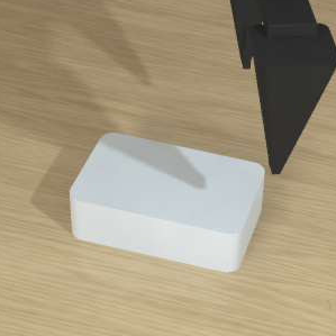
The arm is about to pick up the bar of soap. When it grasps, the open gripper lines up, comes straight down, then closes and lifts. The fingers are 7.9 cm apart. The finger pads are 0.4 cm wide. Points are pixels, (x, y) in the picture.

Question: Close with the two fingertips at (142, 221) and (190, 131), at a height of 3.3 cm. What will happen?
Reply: The fingers miss it, and close on air.
